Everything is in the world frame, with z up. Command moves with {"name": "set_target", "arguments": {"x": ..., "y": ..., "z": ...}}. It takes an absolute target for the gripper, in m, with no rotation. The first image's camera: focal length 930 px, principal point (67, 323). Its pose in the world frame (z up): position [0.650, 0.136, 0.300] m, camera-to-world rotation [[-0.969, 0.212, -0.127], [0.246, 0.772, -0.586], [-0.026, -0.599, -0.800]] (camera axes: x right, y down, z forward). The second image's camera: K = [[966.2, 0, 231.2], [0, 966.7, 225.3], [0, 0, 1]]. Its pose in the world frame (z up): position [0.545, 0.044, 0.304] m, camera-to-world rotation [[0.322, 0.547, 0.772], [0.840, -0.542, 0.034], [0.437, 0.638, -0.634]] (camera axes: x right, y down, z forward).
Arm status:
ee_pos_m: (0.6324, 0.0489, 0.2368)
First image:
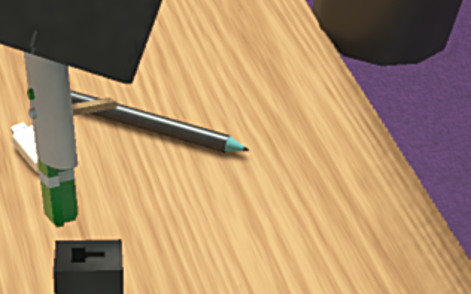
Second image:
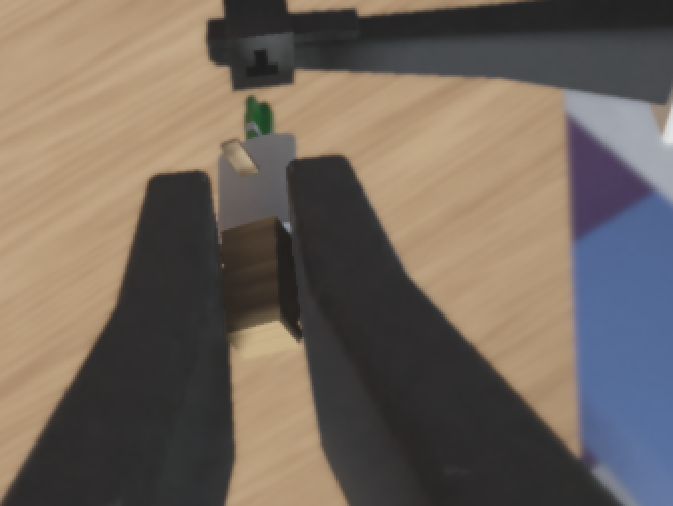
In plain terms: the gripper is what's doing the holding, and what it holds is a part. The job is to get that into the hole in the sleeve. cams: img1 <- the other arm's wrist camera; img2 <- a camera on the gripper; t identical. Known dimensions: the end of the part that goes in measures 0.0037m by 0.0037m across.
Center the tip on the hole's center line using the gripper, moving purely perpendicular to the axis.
{"name": "set_target", "arguments": {"x": 0.6299, "y": 0.0509, "z": 0.2374}}
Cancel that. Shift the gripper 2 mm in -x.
{"name": "set_target", "arguments": {"x": 0.6304, "y": 0.0489, "z": 0.2368}}
